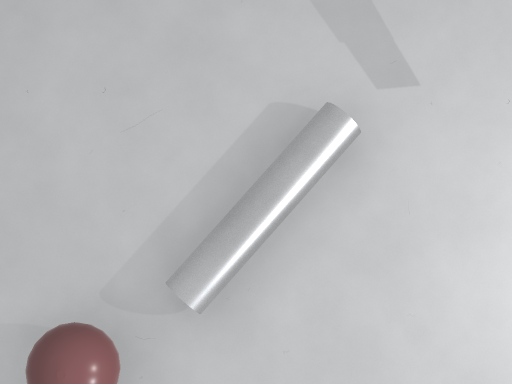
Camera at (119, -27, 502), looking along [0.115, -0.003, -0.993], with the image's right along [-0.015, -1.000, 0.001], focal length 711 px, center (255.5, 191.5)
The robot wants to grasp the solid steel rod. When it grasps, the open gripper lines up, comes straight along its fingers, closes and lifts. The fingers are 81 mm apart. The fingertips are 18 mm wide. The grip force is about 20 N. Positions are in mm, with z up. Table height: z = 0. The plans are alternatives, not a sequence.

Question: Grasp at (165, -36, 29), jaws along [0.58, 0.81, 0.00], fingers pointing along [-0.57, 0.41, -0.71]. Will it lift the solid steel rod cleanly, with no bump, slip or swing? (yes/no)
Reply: no

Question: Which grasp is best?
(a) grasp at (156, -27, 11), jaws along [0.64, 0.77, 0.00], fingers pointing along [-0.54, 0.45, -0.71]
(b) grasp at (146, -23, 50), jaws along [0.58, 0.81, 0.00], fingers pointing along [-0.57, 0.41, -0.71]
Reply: (a)

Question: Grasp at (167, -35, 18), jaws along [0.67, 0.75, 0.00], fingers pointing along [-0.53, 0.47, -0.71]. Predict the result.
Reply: It's held firmly, and lifts cleanly.

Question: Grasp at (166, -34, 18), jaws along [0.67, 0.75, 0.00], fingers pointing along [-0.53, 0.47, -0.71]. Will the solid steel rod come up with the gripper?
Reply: Yes.

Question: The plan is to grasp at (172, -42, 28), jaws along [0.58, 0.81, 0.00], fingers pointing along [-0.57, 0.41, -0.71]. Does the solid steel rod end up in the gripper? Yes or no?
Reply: No

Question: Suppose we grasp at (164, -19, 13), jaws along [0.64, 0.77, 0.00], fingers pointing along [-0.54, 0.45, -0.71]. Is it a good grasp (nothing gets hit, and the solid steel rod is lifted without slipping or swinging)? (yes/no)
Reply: yes

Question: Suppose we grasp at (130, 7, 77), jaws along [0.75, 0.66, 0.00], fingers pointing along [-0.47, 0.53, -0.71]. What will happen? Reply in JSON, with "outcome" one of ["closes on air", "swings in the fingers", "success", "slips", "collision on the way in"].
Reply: {"outcome": "closes on air"}

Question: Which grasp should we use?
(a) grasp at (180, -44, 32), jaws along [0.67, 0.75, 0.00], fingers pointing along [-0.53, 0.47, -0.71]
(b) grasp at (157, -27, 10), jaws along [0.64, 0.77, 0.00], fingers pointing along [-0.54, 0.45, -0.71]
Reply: (b)
